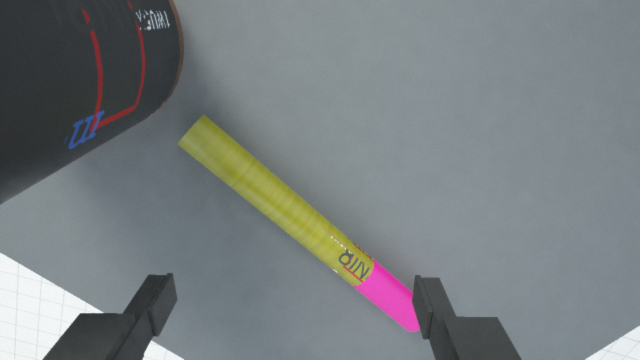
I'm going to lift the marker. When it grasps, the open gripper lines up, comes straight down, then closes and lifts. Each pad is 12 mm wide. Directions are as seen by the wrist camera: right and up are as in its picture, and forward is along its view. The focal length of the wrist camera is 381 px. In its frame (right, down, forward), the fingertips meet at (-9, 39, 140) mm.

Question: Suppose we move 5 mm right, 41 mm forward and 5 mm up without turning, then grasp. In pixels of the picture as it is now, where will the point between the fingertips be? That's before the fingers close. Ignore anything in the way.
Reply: (311, 251)

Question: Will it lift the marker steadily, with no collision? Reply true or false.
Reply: true

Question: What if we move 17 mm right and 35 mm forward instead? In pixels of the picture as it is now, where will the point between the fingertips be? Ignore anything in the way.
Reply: (337, 265)

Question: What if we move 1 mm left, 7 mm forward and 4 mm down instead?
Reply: (293, 293)
